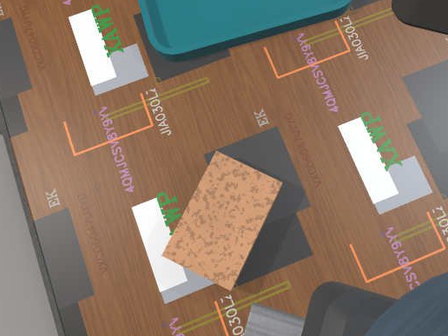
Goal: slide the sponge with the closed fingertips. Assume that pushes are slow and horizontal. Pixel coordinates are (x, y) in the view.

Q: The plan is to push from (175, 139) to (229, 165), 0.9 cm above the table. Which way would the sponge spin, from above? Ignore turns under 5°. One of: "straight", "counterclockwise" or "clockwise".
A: clockwise
